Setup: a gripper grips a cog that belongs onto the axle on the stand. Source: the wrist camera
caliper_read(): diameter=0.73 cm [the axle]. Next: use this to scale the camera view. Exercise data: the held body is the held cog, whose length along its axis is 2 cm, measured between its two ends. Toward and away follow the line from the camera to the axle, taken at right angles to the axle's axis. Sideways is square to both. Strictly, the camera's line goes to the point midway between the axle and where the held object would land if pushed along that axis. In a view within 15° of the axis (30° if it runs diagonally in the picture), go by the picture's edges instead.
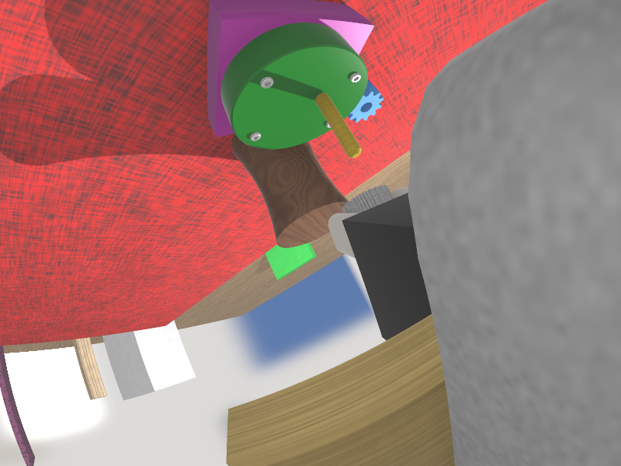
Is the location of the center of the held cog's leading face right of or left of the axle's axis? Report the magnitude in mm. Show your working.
Leading end at (364, 198), axle at (356, 155)
Gap along the axis ≈ 20.0 mm
Pushed straight on, it lands at (344, 159)
Its miss has a component of 12.8 px left
Scale that way ≈ 2.23 px/mm
Offset = 12.8 / 2.23 = 5.7 mm
So: Left, 5.7 mm

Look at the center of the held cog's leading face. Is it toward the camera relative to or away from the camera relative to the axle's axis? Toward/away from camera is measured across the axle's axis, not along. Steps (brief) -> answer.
Leading end at (364, 198), axle at (356, 155)
Gap along the axis ≈ 20.0 mm
Pushed straight on, it lands at (344, 159)
Its miss has a component of 2.1 px toward the camera
Scale that way ≈ 0.86 px/mm
Offset = 2.1 / 0.86 = 2.4 mm
So: Toward

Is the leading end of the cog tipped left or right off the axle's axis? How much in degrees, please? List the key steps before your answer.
Leading end at (364, 198)
10 mm back along its center line: (375, 219)
If it were straight, that would be at (375, 219)
The difference has a component of 0.0 px left
At about 2.4 px/mm, that's 0.0 / 2.4 = 0.0 mm
Its rear end leans asin(0.0 / 10) = 0° that way
So: 0°
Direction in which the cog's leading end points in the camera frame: [-0.41, -0.89, 0.21]
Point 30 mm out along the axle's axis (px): (388, 214)
